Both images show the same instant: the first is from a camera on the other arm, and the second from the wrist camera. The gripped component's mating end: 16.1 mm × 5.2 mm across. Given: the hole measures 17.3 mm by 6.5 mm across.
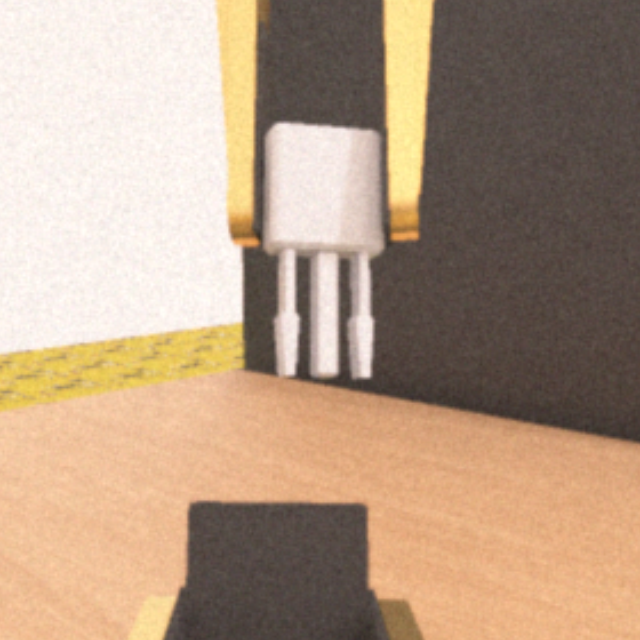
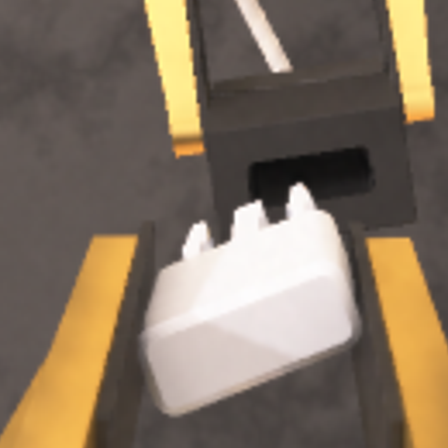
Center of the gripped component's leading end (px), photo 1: [323, 377]
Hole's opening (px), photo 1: [278, 502]
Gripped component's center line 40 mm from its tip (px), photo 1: [323, 147]
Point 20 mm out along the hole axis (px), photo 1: [279, 378]
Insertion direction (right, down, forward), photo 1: [-0.01, 0.97, -0.25]
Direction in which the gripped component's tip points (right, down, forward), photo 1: [-0.01, 0.98, -0.19]
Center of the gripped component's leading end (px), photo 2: [255, 224]
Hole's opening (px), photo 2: [310, 177]
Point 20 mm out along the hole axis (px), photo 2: [316, 223]
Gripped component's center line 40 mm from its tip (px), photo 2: [249, 331]
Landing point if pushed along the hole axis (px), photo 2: [256, 178]
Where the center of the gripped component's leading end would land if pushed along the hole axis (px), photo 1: [324, 502]

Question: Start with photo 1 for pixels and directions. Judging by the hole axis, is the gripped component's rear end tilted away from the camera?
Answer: No

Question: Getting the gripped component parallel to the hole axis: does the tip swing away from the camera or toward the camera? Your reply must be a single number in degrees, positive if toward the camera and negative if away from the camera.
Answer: 4

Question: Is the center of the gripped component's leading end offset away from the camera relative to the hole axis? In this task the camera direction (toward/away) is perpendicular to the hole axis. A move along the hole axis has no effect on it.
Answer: No

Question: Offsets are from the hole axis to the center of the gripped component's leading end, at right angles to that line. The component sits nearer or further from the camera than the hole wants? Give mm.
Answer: Nearer, 0.8 mm.

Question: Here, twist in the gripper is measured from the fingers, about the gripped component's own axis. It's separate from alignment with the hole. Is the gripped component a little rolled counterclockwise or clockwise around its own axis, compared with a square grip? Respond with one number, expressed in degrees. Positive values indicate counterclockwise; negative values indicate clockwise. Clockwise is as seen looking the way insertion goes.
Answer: 22

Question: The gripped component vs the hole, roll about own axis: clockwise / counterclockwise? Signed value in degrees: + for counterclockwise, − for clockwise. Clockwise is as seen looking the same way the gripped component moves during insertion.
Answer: 13

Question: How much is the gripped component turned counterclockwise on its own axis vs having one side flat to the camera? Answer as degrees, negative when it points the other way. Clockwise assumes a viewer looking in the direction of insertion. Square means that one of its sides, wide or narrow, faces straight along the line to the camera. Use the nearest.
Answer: 15

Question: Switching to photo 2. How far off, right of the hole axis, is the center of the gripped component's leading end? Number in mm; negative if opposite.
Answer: -7.5

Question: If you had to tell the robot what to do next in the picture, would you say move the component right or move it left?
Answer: I'd say move it right.

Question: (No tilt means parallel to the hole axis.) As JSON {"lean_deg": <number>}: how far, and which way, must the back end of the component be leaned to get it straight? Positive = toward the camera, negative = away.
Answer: {"lean_deg": -4}
